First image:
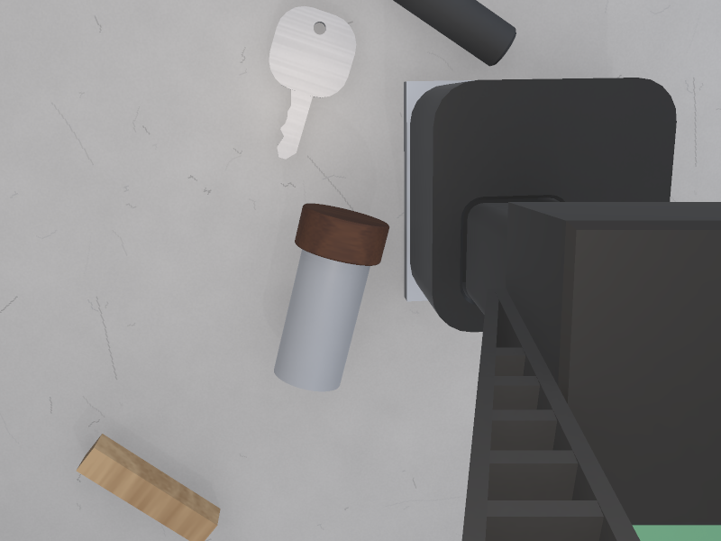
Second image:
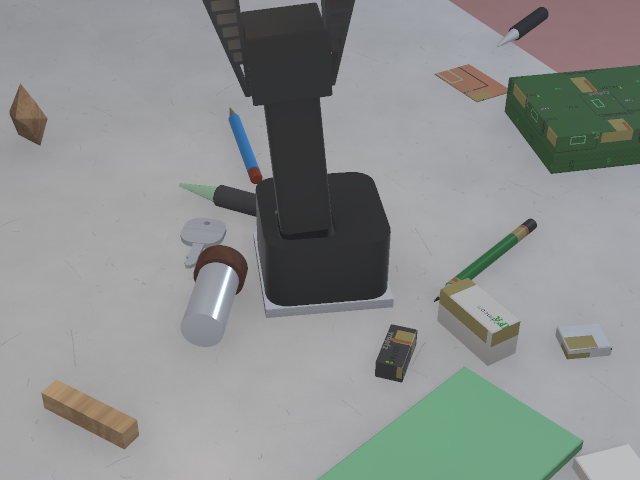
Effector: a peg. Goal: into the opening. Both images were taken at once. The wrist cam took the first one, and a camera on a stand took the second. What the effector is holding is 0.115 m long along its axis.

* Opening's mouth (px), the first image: (514, 250)
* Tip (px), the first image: (515, 252)
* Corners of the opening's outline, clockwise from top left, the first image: (464, 200), (567, 197), (562, 298), (462, 303)
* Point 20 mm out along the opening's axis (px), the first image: (538, 266)
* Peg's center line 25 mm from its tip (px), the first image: (537, 266)
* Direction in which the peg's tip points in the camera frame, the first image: [0.00, -0.16, 0.99]
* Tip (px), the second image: (304, 218)
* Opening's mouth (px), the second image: (305, 221)
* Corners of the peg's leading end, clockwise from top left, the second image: (277, 209), (326, 202), (333, 228), (281, 235)
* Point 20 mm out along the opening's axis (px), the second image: (305, 191)
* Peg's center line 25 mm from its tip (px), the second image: (300, 179)
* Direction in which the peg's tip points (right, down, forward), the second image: [0.09, 0.84, 0.54]
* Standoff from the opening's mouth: 2 mm
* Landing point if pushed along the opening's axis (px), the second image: (304, 221)
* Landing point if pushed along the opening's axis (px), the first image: (513, 250)

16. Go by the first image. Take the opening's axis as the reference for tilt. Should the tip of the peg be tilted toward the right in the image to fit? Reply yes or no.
no

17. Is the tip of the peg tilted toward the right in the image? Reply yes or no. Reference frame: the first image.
yes

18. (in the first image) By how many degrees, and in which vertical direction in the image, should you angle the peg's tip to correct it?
3.9° up

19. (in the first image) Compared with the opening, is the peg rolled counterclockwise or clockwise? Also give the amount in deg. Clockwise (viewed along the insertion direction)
1.2 deg clockwise

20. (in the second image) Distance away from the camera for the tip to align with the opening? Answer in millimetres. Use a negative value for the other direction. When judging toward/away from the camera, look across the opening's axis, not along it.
0
